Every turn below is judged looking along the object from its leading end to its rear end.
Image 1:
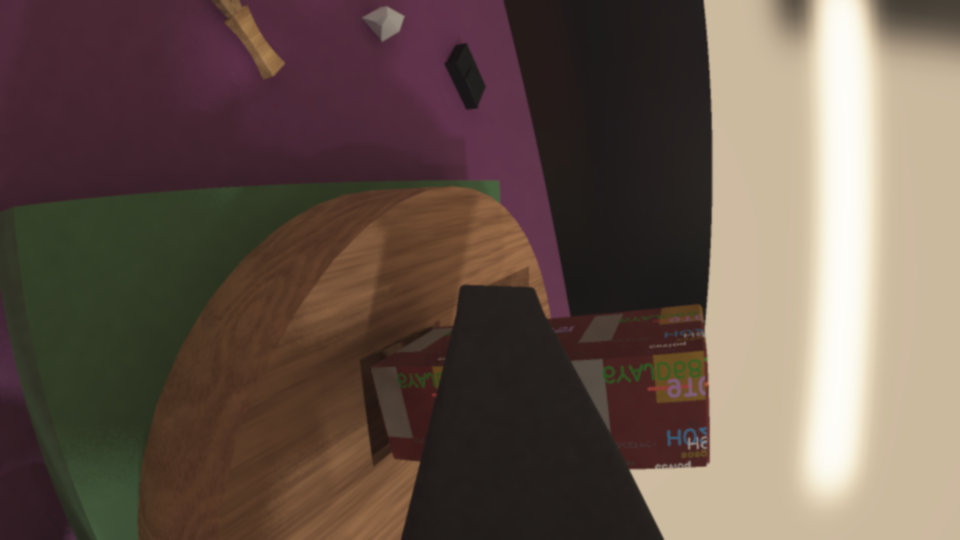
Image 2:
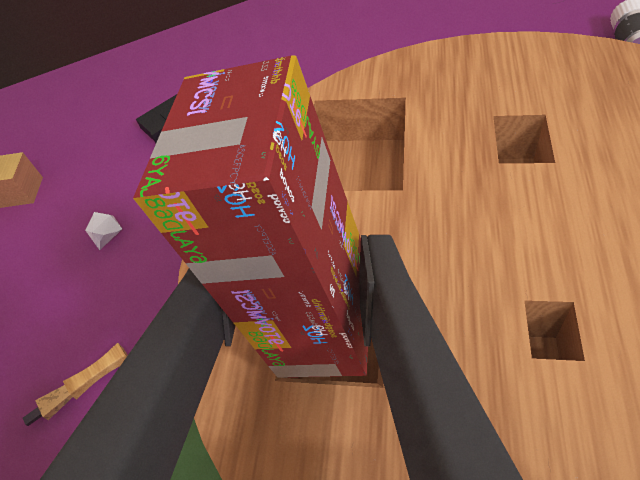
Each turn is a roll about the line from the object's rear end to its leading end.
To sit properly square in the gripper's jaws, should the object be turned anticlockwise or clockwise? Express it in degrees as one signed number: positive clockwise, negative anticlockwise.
6
